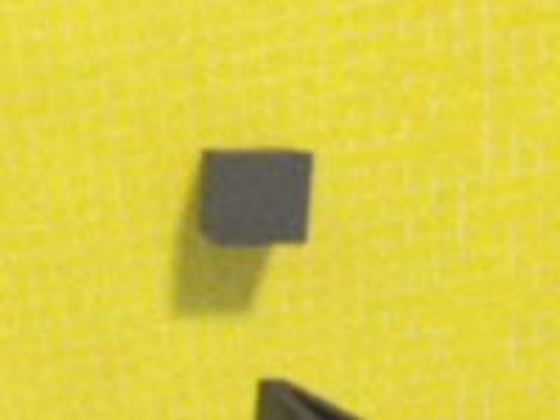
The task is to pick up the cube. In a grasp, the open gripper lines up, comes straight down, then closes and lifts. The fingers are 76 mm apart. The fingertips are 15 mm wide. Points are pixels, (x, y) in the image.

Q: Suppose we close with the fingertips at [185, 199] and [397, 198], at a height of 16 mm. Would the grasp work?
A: Yes
